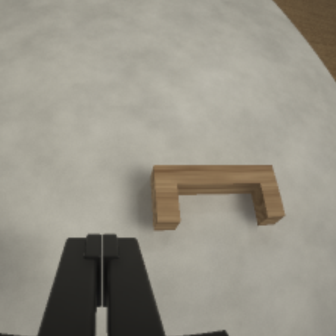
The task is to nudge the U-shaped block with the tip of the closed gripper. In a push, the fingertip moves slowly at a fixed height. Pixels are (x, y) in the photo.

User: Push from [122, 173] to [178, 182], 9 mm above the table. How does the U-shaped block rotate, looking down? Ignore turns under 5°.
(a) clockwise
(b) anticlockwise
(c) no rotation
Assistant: c
